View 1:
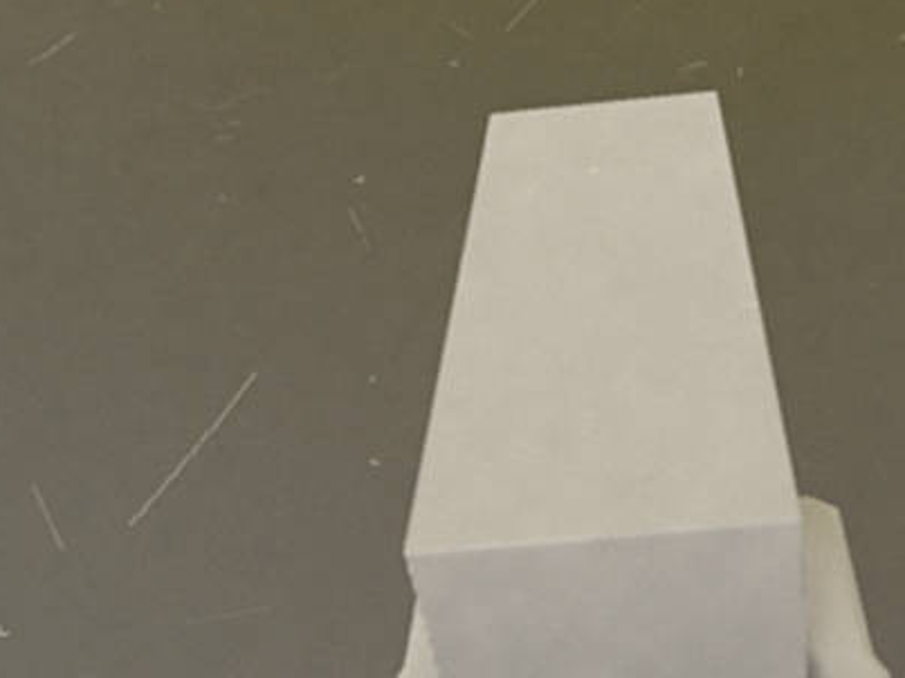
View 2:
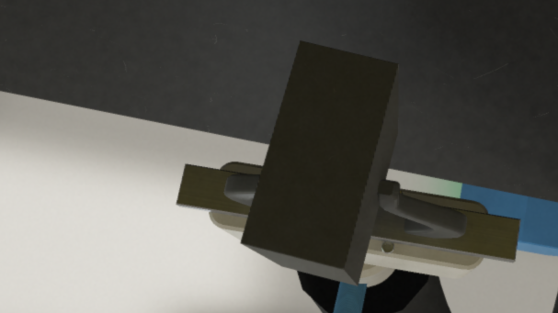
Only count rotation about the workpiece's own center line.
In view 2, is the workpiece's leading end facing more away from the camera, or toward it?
Toward
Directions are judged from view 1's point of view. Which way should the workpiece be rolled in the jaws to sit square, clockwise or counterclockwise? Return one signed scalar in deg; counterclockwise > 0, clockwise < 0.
-5
